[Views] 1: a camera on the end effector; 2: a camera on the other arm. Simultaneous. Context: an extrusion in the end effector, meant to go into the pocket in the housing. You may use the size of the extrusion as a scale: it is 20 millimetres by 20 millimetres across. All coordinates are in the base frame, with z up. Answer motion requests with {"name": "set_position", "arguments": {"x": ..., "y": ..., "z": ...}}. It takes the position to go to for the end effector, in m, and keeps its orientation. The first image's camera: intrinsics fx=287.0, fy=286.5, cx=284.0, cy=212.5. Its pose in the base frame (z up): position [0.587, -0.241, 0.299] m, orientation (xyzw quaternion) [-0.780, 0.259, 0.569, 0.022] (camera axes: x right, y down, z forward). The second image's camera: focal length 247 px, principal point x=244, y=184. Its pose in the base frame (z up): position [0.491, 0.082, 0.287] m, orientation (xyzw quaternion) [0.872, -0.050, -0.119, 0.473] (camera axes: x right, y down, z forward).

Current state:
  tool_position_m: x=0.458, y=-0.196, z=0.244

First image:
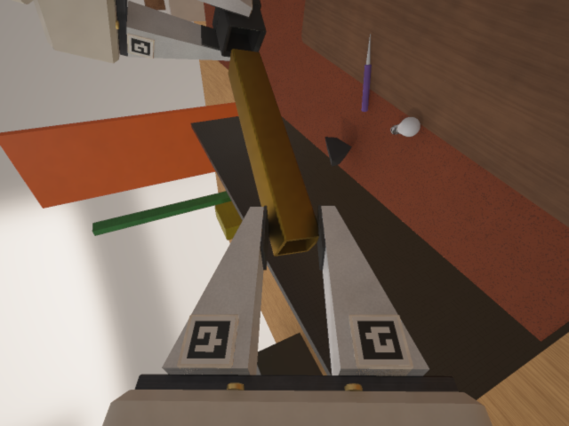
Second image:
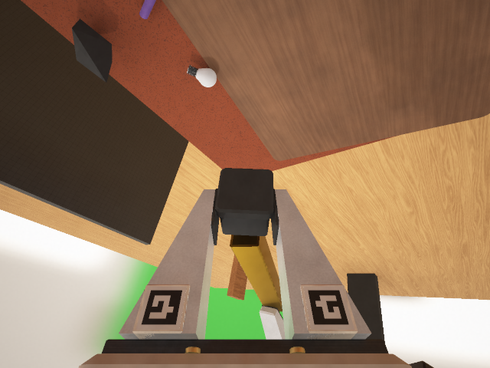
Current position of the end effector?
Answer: x=0.458, y=-0.196, z=0.244
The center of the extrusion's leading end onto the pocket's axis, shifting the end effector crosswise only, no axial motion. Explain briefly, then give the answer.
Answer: Now at x=0.458, y=-0.196, z=0.244
Move by x=0.000, y=0.000, z=-0.004
x: 0.458 + 0.000 = 0.458
y: -0.196 + 0.000 = -0.196
z: 0.244 - 0.004 = 0.240
Answer: {"name": "set_position", "arguments": {"x": 0.458, "y": -0.196, "z": 0.240}}
